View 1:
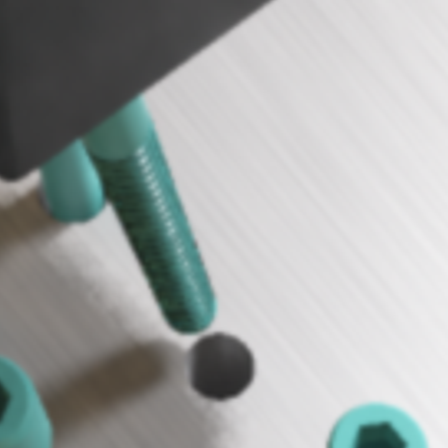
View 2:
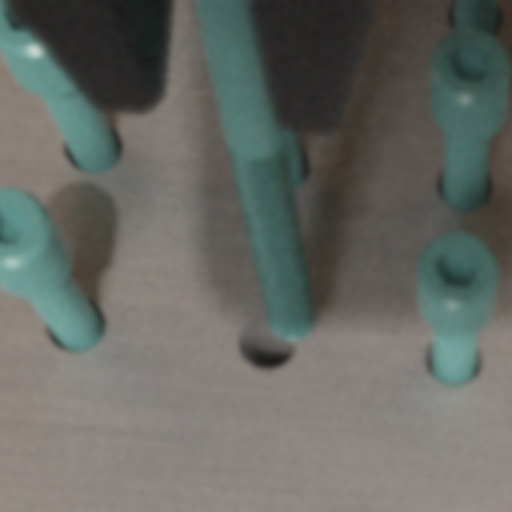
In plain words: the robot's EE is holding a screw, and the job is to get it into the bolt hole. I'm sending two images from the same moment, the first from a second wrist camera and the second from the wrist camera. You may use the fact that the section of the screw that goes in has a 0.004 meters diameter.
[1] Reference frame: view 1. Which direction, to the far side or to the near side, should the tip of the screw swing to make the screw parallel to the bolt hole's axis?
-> near side
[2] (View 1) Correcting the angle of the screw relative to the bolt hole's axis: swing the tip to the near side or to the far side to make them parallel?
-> near side
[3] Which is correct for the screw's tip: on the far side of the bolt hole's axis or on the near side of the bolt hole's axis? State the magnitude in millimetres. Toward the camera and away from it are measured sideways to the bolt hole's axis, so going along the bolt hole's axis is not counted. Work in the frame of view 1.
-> far side, 2.2 mm
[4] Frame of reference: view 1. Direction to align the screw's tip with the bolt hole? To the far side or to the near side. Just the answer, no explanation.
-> near side
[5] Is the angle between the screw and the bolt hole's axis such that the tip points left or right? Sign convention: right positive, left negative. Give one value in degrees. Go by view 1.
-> 7.9
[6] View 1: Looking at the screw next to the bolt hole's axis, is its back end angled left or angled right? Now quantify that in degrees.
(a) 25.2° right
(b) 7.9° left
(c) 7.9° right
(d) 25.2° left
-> b
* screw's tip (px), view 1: (189, 308)
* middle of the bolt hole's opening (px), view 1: (219, 366)
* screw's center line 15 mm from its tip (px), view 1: (123, 146)
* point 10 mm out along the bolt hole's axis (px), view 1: (205, 265)
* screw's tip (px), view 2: (292, 322)
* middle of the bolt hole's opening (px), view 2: (267, 341)
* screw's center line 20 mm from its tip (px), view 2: (245, 83)
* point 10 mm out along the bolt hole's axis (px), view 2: (242, 267)
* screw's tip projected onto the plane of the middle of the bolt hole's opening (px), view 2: (298, 343)
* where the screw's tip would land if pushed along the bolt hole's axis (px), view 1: (195, 338)
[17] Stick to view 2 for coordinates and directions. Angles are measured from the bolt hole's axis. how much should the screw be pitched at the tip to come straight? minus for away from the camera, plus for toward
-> -8.3°
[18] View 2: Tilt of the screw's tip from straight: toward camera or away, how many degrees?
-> Toward, 8.3°
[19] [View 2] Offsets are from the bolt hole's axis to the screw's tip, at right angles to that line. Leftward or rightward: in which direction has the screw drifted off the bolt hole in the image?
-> Rightward
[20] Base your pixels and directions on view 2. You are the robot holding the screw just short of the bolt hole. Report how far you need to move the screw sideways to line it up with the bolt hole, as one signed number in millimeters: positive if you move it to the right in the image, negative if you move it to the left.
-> -2.5 mm
